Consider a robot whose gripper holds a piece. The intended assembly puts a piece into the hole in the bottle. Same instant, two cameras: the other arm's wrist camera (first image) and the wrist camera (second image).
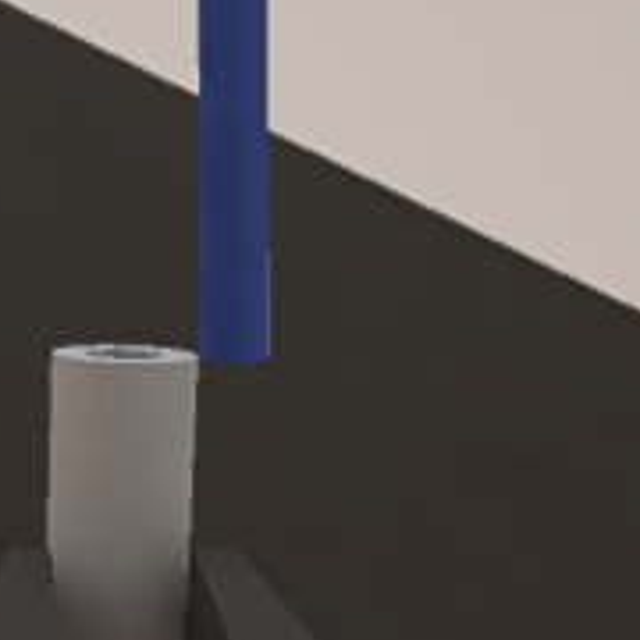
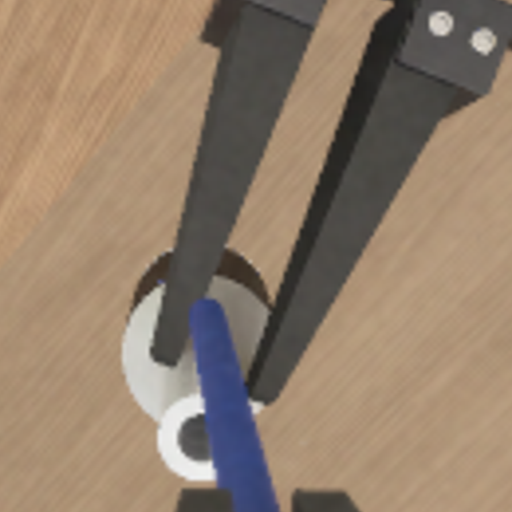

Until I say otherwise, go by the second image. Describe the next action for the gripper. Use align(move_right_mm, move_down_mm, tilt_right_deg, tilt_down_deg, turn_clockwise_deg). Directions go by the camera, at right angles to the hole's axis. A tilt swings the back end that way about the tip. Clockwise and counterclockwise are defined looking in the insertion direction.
align(-0.4, 21.5, -3, -2, 0)
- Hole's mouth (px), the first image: (124, 353)
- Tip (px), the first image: (235, 358)
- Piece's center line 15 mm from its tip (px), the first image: (234, 185)
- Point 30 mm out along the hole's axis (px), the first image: (135, 58)
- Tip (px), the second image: (206, 315)
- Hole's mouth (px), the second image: (202, 438)
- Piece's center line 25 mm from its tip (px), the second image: (216, 357)
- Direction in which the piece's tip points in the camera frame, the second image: [0.01, -0.23, 0.97]
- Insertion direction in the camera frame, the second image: [0.06, -0.20, 0.98]
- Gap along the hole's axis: 2 mm
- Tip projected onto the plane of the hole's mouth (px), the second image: (206, 312)
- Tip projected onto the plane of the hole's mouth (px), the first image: (233, 382)
